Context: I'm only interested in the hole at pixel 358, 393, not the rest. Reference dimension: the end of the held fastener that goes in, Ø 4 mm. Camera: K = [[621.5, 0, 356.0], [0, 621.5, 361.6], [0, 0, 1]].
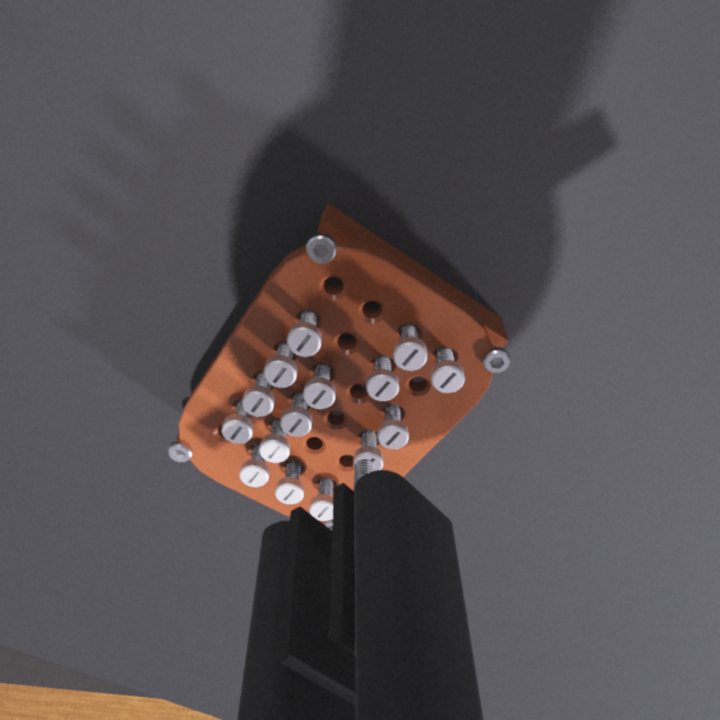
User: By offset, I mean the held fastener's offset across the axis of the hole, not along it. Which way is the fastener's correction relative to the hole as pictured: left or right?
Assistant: Left

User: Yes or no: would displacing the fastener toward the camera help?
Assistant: No

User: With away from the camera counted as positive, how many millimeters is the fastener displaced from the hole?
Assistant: -4 mm

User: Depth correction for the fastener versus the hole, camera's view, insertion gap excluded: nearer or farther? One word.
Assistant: farther
